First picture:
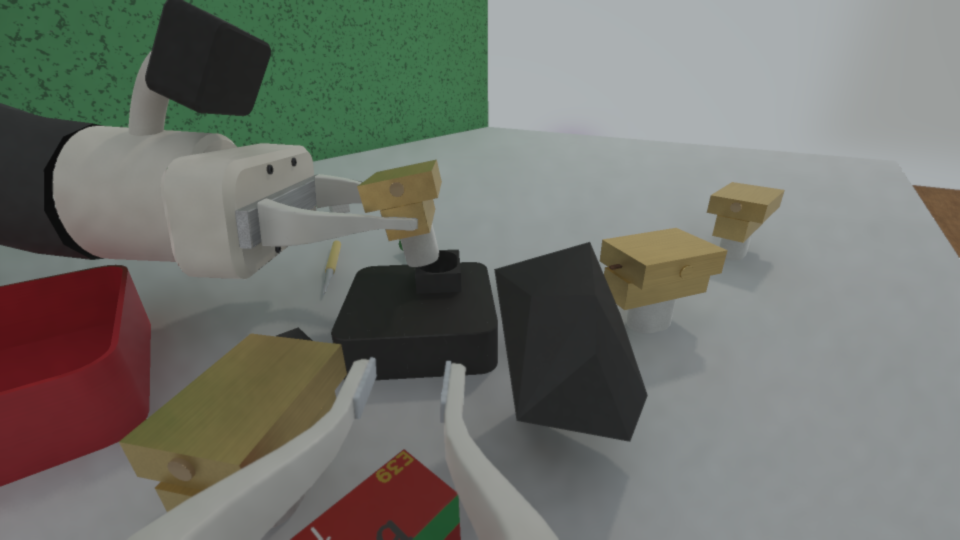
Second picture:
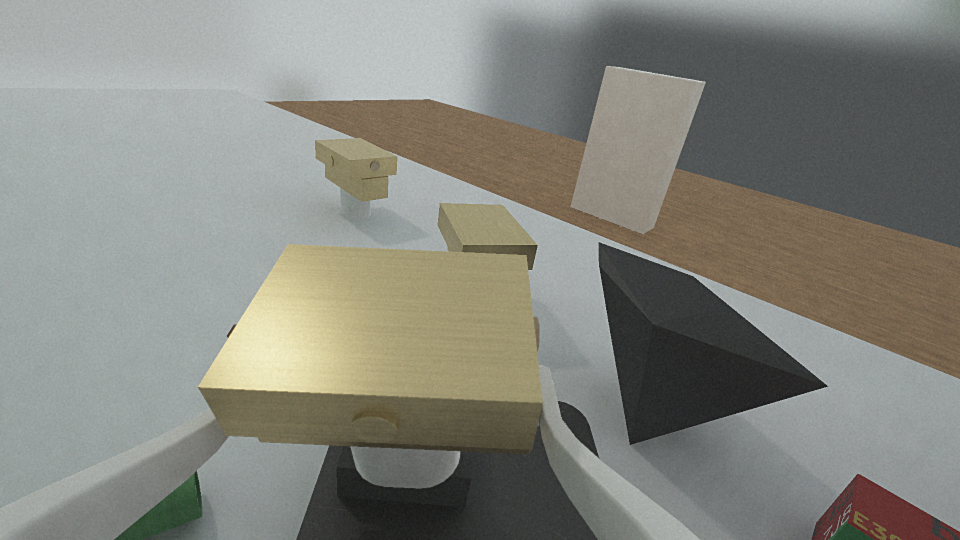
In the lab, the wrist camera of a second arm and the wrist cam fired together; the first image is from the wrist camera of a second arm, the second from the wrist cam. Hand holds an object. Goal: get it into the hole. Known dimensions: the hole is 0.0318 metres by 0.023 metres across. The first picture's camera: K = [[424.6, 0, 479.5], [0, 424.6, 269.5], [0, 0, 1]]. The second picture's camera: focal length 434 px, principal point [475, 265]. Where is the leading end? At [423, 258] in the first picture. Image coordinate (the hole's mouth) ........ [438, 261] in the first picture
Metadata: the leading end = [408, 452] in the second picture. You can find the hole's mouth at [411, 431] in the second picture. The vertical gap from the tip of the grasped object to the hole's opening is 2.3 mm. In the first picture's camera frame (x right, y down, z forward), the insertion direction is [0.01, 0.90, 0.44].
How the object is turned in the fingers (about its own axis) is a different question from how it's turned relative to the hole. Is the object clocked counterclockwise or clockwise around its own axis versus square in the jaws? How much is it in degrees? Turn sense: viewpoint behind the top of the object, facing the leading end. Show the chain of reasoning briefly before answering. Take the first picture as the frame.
Across its leading end, its midline runs from [409, 261] to [438, 255]
Square in the fingers, that would run from [409, 261] to [438, 255]
So it's rolled about 0°
So: 0°
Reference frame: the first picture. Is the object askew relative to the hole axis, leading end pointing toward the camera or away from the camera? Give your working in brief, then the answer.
If it were straight, the object would be seen about 66° from end-on
It's seen about 73° from end-on
Its top leans 73 - 66 = 7° away from the camera, so its leading end points toward the camera
So: toward
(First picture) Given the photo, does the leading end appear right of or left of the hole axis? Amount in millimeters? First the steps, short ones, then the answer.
Leading end at [423, 258], hole at [438, 261]
Gap along the axis ≈ 2.3 mm
Pushed straight in, it lands at [423, 262]
Its miss has a component of 14.5 px left
Scale that way ≈ 1.66 px/mm
Offset = 14.5 / 1.66 = 8.7 mm
So: left, 8.7 mm
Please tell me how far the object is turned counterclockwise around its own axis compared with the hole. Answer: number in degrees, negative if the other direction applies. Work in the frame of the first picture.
-1
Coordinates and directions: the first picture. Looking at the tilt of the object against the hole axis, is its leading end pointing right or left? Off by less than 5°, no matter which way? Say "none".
right
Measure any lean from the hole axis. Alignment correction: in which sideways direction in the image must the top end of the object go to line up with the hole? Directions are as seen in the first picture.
Right
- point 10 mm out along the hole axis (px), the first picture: [437, 246]
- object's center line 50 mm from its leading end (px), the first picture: [402, 176]
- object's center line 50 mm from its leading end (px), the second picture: [393, 319]
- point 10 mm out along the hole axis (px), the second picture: [413, 406]
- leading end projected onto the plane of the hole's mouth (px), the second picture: [407, 458]
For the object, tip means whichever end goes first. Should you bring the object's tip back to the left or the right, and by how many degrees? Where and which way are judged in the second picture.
The left, 6°
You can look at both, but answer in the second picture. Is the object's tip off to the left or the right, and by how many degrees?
The right, 6°
